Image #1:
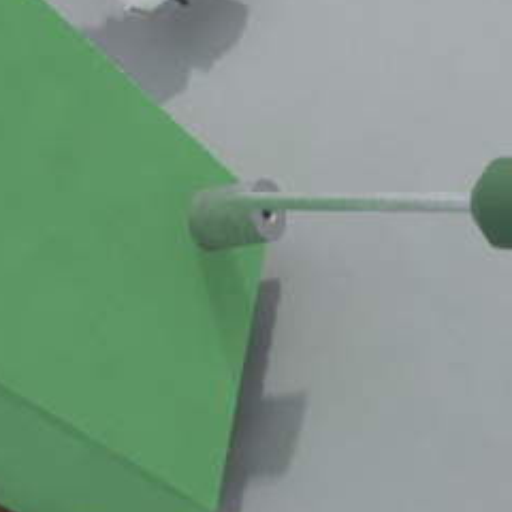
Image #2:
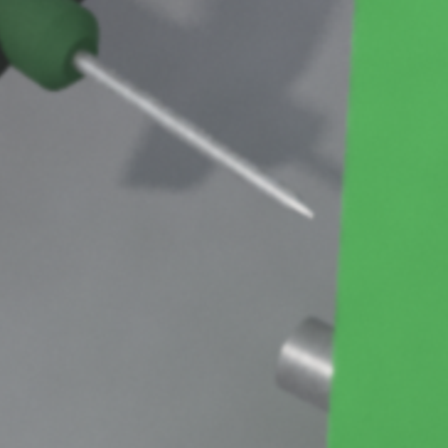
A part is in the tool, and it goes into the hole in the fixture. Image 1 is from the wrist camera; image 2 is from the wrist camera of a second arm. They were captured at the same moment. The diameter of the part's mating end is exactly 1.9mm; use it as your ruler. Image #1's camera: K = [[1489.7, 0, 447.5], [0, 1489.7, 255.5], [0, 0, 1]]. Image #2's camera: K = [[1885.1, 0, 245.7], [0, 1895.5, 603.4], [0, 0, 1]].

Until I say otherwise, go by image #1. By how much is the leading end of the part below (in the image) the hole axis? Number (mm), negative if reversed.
-1.8
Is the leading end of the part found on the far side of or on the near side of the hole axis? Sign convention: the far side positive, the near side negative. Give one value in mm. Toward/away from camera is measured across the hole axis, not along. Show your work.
Image #1: tip at (223, 200), hole at (268, 210)
Image #2: tip at (313, 216), hole at (298, 353)
Let g be the gap along the axis, d the offset away from image #1's camera, and s the offset downward in image #1
s ≈ -1.8 mm
In image #1 it looks -4.4 mm out along the axis: 0.84 g + 0.54 d = -4.4
In image #2 it looks -11.3 mm across the axis (down is positive): 0.97 d - 0.25 s = -11.3
Solving: g = 2.5 mm, d = -12.1 mm
=> -12.1
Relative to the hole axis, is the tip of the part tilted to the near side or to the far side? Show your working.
If it were straight, the part would be seen about 56° from end-on
It's seen about 50° from end-on
Its tail end leans 56 - 50 = 6° to the near side, so its tip points to the far side
=> far side
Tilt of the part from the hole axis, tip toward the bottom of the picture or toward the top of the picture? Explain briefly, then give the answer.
Tip at (223, 200)
30 mm back along its center line: (473, 202)
If it were straight, that would be at (484, 154)
The difference has a component of 45.3 px toward the bottom of the picture
At about 10.65 px/mm, that's 45.3 / 10.65 = 4.3 mm
Its tail end leans asin(4.3 / 30) = 8° that way, so its tip points toward the top of the picture
=> up
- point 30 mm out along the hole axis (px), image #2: (41, 224)
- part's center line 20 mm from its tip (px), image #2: (159, 112)
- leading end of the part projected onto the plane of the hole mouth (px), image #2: (336, 227)
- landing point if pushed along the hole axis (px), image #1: (204, 203)
